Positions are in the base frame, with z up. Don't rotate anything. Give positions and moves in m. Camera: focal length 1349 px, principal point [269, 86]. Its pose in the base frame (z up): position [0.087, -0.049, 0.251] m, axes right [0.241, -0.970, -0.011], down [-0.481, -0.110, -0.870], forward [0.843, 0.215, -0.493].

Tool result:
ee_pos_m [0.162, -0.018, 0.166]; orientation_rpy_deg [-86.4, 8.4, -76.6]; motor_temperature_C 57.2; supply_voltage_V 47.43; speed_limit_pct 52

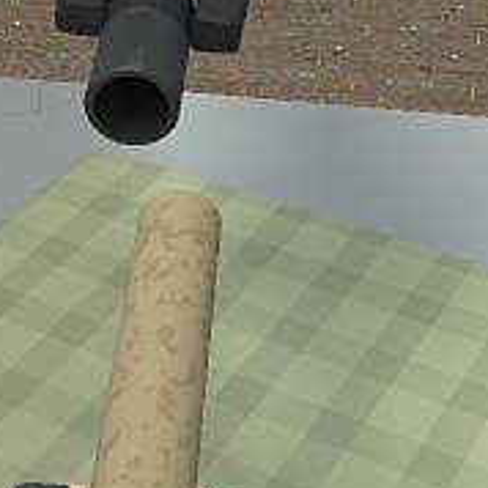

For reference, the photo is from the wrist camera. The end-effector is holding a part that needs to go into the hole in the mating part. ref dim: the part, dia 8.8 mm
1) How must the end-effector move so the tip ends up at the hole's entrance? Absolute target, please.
[0.180, -0.006, 0.168]
